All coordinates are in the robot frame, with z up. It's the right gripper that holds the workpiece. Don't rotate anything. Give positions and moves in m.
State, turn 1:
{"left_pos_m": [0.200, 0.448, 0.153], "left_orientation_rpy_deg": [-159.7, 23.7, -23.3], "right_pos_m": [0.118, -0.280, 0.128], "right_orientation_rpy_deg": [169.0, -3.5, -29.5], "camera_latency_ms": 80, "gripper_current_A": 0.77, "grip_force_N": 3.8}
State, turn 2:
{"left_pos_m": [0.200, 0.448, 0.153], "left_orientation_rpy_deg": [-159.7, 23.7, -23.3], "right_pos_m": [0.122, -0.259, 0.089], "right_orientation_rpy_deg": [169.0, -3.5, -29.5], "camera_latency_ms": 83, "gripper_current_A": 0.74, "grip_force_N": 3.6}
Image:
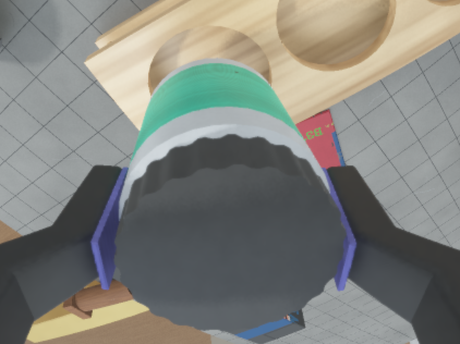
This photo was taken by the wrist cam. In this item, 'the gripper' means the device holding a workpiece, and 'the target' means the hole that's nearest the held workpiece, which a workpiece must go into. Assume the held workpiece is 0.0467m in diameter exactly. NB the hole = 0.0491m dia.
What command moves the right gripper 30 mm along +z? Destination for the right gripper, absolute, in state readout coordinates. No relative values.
[0.122, -0.259, 0.119]
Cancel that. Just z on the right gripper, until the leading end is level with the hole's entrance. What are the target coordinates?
[0.122, -0.259, 0.066]
